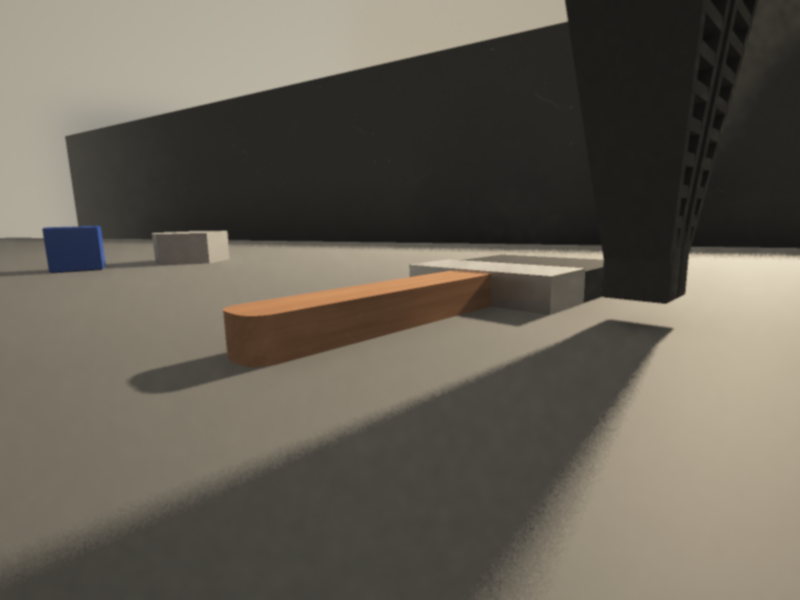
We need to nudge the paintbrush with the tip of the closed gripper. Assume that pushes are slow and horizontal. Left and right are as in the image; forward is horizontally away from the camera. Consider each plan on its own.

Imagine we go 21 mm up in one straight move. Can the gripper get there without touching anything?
Yes.

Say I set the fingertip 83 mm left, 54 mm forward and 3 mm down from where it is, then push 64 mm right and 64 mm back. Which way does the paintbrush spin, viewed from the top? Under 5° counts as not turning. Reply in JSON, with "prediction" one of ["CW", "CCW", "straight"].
{"prediction": "CCW"}

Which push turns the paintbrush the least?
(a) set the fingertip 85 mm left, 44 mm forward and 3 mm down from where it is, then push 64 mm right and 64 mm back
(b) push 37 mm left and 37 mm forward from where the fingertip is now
(b)
